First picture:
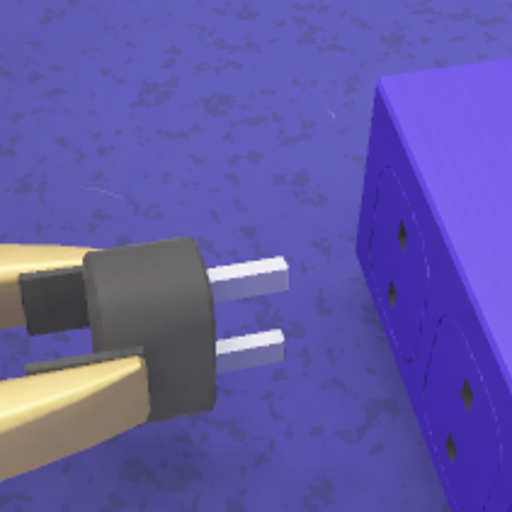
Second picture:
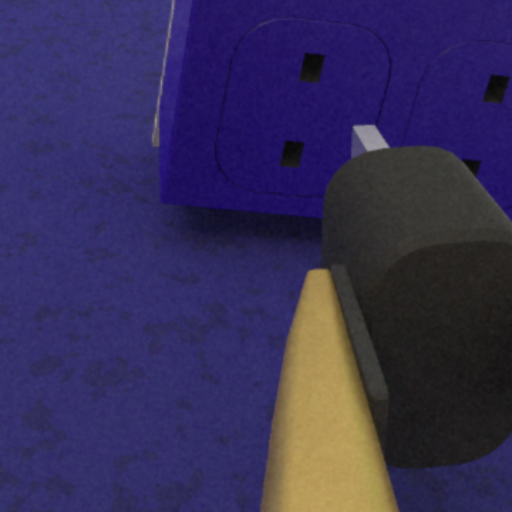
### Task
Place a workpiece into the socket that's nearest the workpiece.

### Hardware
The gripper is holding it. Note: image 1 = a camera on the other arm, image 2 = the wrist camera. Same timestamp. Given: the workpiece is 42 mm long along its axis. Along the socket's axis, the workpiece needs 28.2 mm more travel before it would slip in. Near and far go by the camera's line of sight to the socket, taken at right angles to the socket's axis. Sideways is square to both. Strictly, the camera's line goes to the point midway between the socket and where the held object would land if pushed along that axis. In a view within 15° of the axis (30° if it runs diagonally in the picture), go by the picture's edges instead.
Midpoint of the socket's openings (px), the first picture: x=397, y=266
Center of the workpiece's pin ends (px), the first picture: x=285, y=309
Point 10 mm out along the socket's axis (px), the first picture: x=355, y=273
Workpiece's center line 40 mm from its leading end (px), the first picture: x=104, y=342
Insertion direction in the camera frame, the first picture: [0.95, -0.17, 0.24]
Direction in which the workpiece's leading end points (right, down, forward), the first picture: [0.94, -0.16, 0.29]
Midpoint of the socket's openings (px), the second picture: x=301, y=112
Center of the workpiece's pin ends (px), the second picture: x=359, y=191
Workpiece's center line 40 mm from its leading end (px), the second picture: x=443, y=351
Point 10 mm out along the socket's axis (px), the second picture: x=310, y=135
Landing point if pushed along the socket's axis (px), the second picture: x=326, y=116
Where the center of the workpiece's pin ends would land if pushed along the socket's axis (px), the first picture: x=404, y=287
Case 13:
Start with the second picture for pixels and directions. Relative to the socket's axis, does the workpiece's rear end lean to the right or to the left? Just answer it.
Right
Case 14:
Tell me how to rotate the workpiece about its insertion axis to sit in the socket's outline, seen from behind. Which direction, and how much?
Clockwise, 10 degrees
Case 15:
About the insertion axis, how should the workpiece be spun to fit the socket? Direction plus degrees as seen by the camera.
CW 10°
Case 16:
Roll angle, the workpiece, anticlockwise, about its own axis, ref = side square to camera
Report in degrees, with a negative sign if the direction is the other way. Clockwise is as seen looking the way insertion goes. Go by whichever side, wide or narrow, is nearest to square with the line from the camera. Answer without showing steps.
-26
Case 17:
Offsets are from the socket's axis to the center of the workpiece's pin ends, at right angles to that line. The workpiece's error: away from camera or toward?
Away from the camera.
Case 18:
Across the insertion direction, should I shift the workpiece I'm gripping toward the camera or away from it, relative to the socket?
I should shift it toward the camera.
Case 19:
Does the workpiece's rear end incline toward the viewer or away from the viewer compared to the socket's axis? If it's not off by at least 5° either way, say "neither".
neither
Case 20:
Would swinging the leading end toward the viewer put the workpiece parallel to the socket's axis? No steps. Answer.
Yes
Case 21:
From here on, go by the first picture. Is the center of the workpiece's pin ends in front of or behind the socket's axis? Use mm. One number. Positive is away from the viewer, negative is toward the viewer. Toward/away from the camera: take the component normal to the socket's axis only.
-3.0
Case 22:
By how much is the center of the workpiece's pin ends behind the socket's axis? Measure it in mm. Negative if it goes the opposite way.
-3.0
